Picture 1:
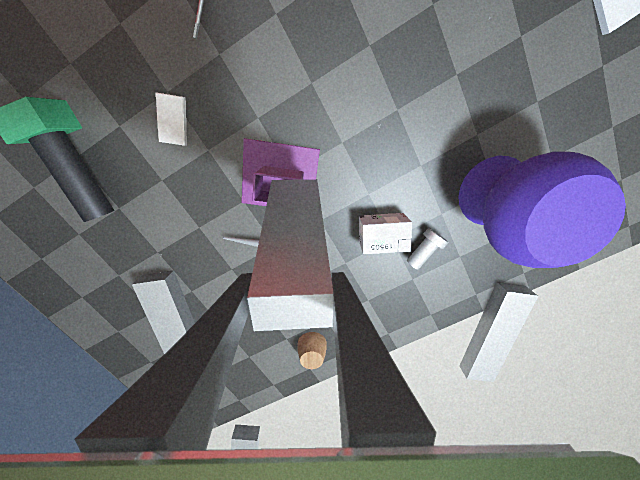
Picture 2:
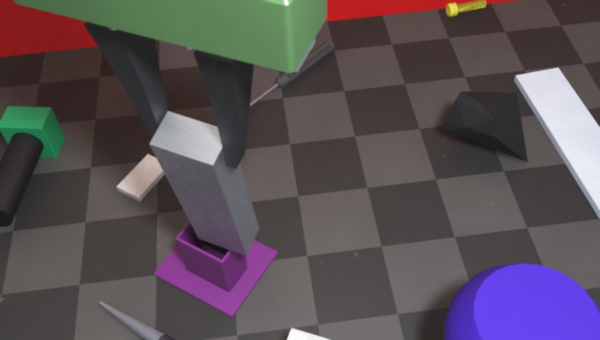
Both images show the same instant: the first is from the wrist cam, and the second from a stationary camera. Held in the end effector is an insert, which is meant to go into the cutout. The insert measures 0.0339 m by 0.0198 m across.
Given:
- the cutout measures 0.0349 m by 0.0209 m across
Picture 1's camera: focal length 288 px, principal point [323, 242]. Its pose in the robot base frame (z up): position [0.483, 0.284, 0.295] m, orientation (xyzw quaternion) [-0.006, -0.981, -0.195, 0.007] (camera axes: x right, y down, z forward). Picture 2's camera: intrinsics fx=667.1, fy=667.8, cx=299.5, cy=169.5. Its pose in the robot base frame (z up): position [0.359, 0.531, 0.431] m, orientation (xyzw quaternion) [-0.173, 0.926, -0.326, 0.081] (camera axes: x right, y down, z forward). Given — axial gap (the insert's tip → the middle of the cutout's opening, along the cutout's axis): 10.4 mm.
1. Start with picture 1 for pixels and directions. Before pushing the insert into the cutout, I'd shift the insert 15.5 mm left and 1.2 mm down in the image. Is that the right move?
No. Tilt the insert's rear end 3° left and 11° up in the image, pivoting on its tip. Twist it 8° clockwise, as seen from its rear end. Then make that move, and slide it straight in.
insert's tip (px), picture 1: [295, 192]
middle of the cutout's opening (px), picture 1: [276, 190]
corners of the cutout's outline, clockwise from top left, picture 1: [255, 174], [299, 180], [297, 206], [254, 200]
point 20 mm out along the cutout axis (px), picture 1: [273, 196]
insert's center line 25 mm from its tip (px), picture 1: [294, 206]
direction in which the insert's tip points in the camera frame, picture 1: [-0.07, -0.56, 0.83]
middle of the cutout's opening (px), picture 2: [208, 236]
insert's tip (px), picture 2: [229, 233]
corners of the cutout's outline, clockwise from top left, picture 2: [196, 214], [239, 236], [221, 260], [178, 237]
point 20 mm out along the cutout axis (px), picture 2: [204, 219]
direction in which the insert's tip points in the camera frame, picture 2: [0.06, 0.46, 0.89]
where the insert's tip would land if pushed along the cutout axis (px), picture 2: [230, 242]
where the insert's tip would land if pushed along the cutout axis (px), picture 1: [296, 189]
